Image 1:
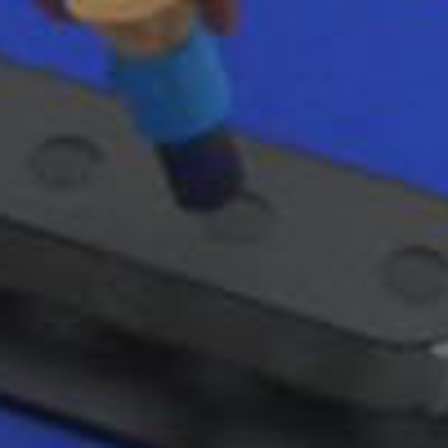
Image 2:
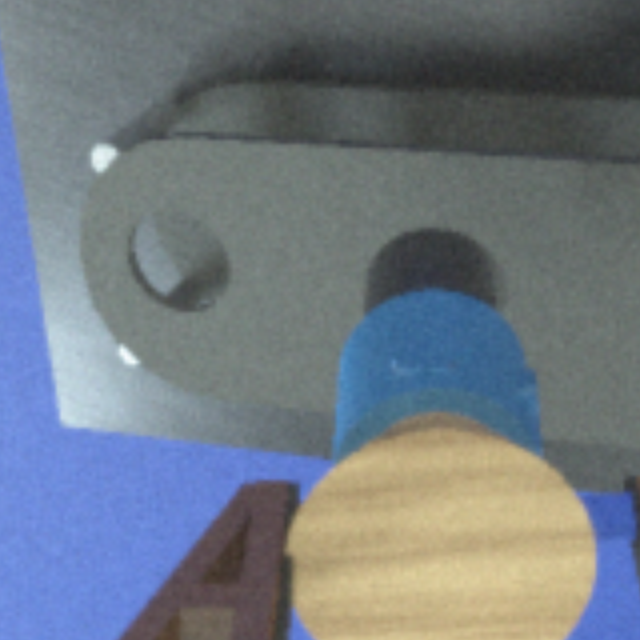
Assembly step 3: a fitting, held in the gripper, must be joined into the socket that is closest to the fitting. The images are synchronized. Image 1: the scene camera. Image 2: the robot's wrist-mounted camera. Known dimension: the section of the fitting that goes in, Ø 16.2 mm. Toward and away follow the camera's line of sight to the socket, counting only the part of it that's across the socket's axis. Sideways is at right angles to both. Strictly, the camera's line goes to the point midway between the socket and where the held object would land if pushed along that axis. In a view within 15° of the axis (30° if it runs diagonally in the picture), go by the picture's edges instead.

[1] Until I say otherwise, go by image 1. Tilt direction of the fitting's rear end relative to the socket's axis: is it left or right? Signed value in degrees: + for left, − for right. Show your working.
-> Tip at [210, 189]
30 mm back along its center line: [170, 79]
If it were straight, that would be at [214, 88]
The difference has a component of 44.1 px left
At about 4.83 px/mm, that's 44.1 / 4.83 = 9.1 mm
Its rear end leans asin(9.1 / 30) = 18° that way, so its tip points right
Answer: +18
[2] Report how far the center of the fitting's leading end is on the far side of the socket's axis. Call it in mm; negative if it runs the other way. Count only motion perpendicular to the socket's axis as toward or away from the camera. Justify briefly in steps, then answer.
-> Image 1: tip at [210, 189], socket at [238, 218]
Image 2: tip at [429, 283], socket at [448, 284]
Let g be the gap along the axis, d the offset away from image 1's camera, and s the offset to the right in image 1
s ≈ -6.3 mm
In image 1 it looks 5.9 mm out along the axis: 0.68 g + 0.73 d + 0.01 s = 5.9
In image 2 it looks -2.2 mm across the axis (right is positive): 0.81 d - 0.58 s = -2.2
Solving: g = 16.5 mm, d = -7.2 mm
Answer: -7.2
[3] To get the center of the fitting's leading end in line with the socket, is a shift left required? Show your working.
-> Tip at [210, 189], socket at [238, 218]
Gap along the axis ≈ 16.5 mm
Pushed straight in, it lands at [208, 242]
Its miss has a component of 28.9 px left
Scale that way ≈ 4.57 px/mm
Offset = 28.9 / 4.57 = 6.3 mm
Answer: No
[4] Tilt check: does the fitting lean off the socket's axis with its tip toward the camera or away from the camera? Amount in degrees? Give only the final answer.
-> Toward, 8°
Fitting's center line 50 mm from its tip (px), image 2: [439, 526]
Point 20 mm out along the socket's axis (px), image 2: [401, 357]
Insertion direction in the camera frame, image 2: [0.31, -0.31, 0.90]
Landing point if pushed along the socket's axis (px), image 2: [467, 227]
